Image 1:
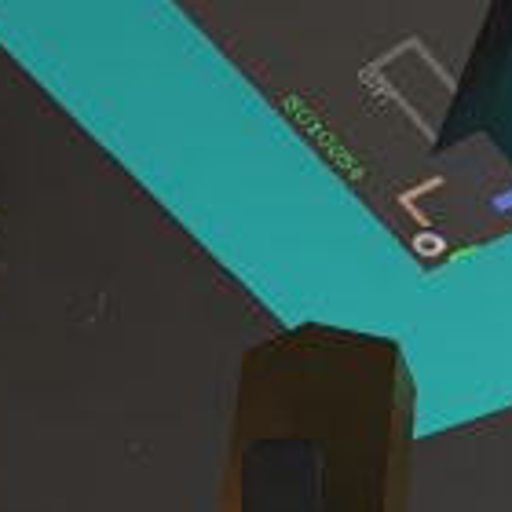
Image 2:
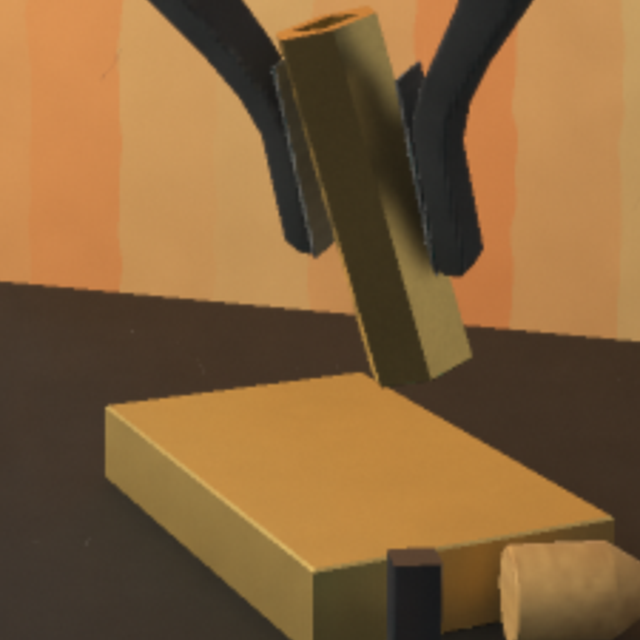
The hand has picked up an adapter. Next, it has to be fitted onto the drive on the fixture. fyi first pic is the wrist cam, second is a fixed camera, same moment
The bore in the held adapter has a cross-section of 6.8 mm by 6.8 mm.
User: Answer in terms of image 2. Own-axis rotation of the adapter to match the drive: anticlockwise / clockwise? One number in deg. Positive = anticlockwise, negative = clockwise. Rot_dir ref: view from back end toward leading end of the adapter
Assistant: -30
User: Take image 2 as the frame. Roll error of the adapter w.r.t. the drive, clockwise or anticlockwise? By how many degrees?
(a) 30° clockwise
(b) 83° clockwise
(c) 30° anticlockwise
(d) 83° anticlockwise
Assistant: c
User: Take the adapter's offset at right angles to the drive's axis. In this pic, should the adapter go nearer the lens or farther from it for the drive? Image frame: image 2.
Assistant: Nearer
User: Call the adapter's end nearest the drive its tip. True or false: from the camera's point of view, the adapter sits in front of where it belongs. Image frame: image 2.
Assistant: False
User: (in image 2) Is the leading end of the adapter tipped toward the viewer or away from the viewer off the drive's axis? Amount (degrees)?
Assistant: 3° away
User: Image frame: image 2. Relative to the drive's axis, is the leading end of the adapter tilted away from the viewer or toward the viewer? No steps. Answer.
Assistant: away
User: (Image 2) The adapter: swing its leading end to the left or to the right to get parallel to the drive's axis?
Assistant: left
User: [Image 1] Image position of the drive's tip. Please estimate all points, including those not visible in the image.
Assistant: [474, 170]
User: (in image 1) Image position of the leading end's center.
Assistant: [331, 367]
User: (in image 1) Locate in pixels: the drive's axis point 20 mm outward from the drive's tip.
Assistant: [417, 326]
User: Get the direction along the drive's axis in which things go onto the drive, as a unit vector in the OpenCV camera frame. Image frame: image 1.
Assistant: [0.35, -0.74, 0.57]
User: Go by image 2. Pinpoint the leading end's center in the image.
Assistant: [422, 366]
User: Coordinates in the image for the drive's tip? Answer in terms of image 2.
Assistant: [414, 556]
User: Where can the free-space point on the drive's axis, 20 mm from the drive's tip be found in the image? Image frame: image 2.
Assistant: [416, 405]
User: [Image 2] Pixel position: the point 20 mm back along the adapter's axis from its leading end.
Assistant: [382, 224]
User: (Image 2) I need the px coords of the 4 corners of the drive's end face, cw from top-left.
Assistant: [386, 549], [434, 546], [443, 563], [394, 566]
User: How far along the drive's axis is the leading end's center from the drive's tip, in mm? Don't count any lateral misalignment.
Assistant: 23.3 mm
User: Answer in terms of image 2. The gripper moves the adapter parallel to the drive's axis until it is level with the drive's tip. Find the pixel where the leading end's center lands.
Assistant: [419, 538]
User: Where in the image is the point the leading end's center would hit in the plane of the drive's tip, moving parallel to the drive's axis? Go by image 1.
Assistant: [405, 186]
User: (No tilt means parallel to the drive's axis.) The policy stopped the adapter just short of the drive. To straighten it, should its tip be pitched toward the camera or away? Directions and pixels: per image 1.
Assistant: Its tip should be pitched away from the camera.
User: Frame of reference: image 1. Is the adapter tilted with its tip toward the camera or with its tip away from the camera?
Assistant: It's tilted 9° with its tip toward the camera.
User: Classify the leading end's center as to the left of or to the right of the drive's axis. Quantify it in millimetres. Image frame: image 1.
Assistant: 5.3 mm left
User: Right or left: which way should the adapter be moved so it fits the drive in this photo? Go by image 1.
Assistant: right
